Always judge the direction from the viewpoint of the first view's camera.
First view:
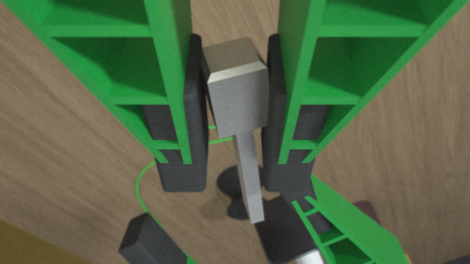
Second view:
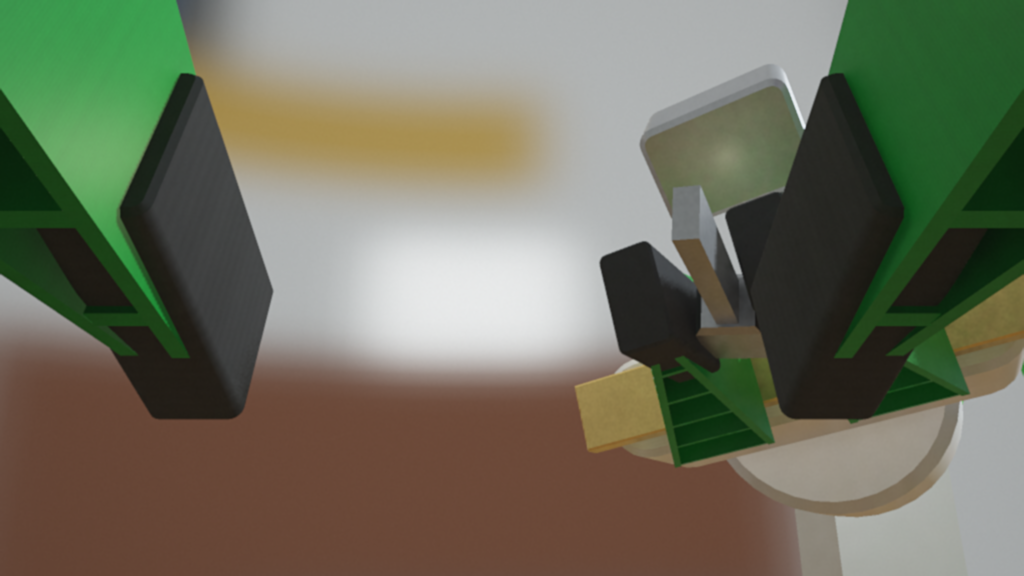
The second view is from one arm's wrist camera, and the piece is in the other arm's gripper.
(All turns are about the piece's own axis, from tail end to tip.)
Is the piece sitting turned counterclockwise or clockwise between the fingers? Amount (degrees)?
14.4° counterclockwise
